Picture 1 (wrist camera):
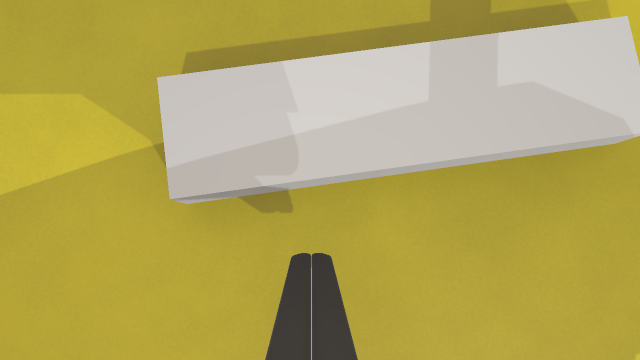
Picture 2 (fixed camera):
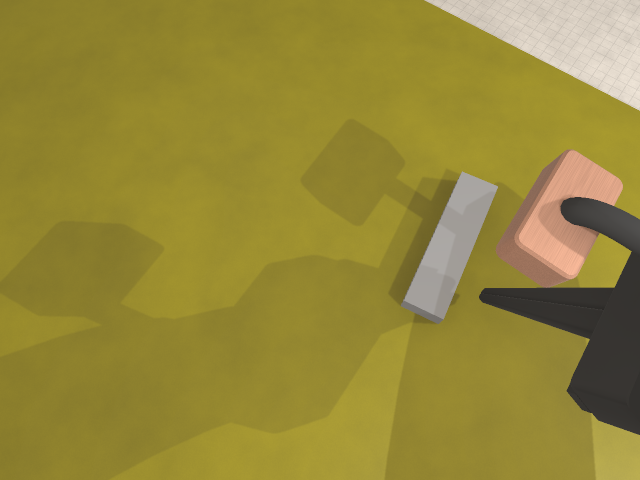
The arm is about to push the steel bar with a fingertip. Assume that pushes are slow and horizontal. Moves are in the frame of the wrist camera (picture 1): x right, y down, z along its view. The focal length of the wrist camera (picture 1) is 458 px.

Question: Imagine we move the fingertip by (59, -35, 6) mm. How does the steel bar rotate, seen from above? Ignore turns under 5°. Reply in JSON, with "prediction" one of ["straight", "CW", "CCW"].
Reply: {"prediction": "CCW"}

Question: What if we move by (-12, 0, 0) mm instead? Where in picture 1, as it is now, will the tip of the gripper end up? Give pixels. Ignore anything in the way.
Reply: (265, 261)
